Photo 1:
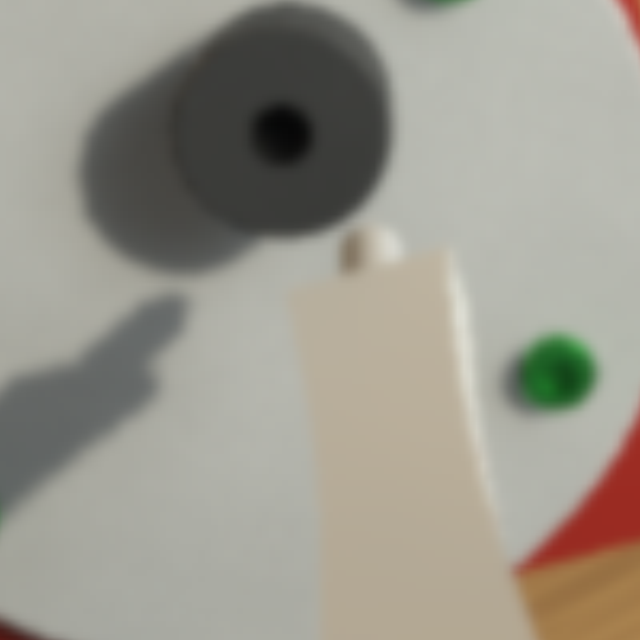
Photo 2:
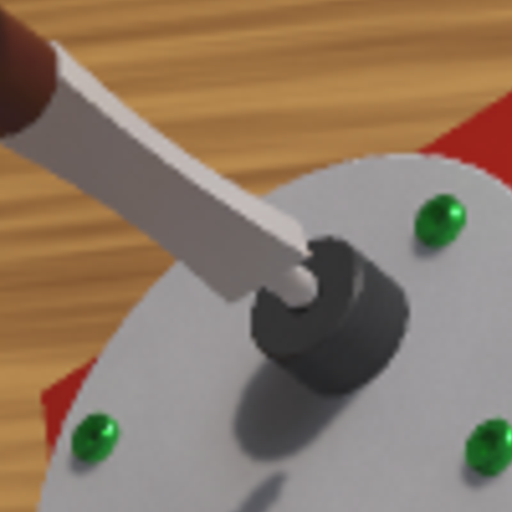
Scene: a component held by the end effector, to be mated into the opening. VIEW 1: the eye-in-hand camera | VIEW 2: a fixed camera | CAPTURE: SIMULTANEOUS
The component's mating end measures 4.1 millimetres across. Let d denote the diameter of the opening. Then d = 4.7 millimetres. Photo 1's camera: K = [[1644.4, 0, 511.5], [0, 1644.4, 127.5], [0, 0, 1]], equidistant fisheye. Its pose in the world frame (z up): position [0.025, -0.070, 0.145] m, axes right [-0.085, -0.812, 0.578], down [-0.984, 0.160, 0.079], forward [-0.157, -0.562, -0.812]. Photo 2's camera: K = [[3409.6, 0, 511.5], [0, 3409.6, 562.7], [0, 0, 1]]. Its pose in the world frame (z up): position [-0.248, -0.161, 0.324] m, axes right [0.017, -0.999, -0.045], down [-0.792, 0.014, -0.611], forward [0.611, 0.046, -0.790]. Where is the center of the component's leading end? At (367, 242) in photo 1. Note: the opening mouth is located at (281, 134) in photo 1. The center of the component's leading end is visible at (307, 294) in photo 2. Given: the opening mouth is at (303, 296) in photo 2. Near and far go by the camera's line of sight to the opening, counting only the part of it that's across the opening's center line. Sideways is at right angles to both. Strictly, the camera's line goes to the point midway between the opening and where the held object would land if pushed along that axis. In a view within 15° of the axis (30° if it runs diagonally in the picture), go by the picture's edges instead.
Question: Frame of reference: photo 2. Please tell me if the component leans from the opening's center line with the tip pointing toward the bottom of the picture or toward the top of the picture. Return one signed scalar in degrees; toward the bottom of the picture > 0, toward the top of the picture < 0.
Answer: -2
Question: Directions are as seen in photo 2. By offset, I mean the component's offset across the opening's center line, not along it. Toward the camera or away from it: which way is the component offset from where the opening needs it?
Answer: Toward
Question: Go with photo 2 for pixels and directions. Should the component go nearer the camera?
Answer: No
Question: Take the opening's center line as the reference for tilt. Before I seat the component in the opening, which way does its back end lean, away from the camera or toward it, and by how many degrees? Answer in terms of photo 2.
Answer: Toward the camera, by 8 degrees.
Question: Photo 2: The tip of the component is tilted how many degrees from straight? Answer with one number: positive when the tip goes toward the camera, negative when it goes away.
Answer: -8°
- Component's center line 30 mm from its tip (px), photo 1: (406, 501)
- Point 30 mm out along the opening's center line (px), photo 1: (246, 282)
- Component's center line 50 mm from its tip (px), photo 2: (24, 93)
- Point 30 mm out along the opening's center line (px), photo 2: (131, 158)
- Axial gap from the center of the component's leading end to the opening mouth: 6.6 mm
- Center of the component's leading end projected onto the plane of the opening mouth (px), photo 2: (343, 323)
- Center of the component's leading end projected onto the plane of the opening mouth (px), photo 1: (368, 212)
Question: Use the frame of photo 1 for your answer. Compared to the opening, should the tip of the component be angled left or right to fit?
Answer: Right.
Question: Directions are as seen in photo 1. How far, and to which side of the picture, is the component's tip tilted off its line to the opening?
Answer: 5° to the left
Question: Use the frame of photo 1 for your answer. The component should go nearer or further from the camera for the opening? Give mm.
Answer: Nearer, 4.8 mm.
